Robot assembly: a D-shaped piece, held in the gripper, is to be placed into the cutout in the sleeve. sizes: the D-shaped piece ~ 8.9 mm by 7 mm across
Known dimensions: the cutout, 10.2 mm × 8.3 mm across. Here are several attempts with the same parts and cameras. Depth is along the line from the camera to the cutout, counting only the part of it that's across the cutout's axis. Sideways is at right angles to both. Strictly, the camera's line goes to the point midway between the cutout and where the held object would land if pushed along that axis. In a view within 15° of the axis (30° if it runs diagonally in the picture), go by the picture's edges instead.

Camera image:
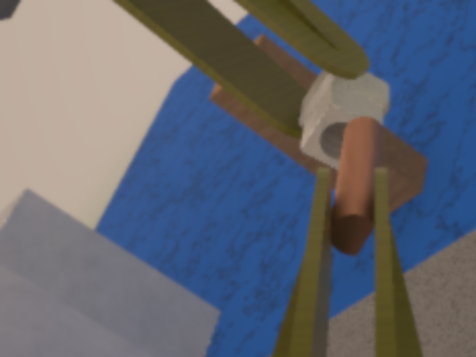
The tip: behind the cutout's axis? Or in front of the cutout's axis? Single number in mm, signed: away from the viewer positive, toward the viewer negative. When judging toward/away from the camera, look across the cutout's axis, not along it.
-9.7

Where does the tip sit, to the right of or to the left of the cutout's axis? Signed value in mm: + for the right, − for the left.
5.0
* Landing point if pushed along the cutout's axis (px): (366, 105)

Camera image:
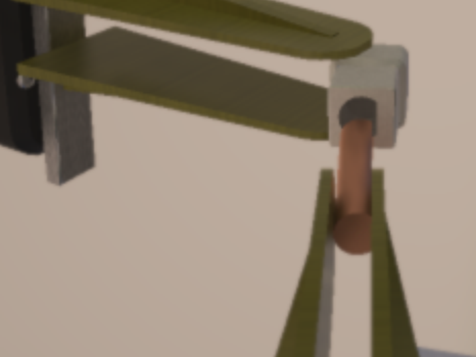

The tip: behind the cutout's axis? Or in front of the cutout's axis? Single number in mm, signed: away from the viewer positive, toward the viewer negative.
4.1
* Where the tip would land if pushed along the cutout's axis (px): (360, 135)

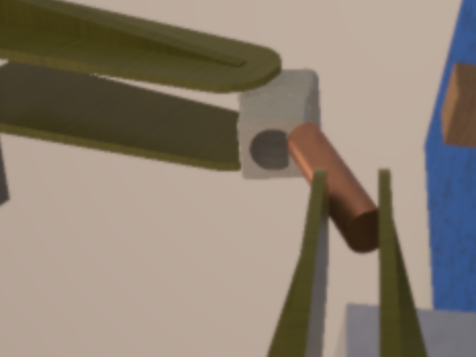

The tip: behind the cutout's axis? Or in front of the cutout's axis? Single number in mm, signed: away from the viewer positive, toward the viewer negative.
-4.0

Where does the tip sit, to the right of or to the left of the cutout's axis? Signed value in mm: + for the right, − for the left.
6.7
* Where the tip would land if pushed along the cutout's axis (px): (306, 138)

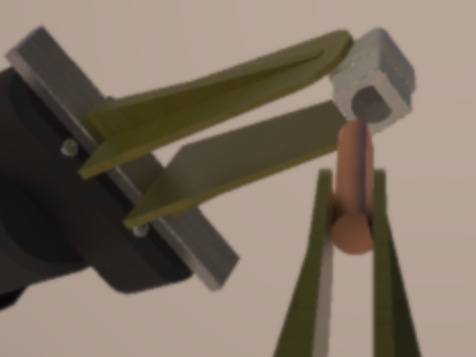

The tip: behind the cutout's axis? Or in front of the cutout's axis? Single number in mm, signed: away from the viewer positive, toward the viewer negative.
-4.3

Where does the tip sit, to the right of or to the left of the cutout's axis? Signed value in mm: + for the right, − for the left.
-2.9
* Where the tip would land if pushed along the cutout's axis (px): (360, 88)

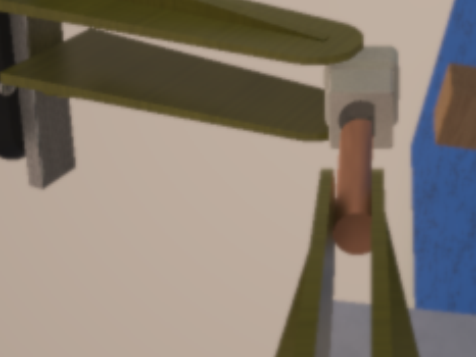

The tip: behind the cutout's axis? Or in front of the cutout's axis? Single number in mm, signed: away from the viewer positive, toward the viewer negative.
0.0

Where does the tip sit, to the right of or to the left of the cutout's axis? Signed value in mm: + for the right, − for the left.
0.0
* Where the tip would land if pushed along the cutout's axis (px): (361, 120)

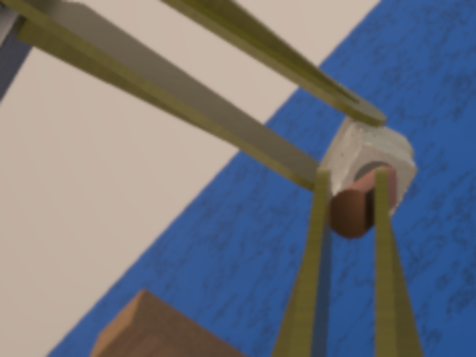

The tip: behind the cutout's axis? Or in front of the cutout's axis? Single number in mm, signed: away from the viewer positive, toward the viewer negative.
-1.1

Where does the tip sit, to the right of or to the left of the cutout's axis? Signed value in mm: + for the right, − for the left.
1.5
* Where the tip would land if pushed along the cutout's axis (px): (380, 176)

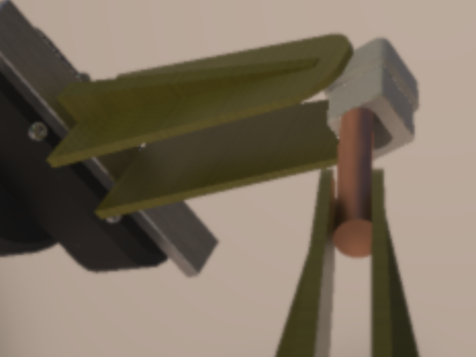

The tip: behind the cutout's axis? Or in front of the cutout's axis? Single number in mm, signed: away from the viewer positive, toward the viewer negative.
-3.7

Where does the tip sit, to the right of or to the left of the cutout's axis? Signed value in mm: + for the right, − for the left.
-2.4
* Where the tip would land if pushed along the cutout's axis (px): (360, 116)

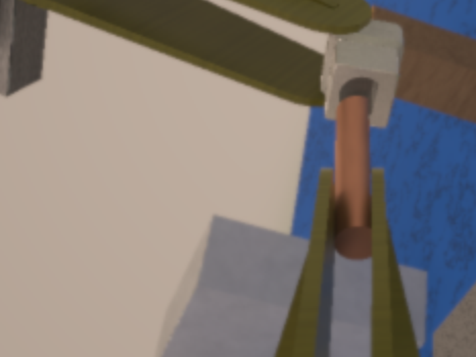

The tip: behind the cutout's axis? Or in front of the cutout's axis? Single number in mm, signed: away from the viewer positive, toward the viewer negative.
-2.0

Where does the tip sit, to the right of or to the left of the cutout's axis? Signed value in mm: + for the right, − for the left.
-0.9
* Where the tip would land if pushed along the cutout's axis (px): (357, 88)
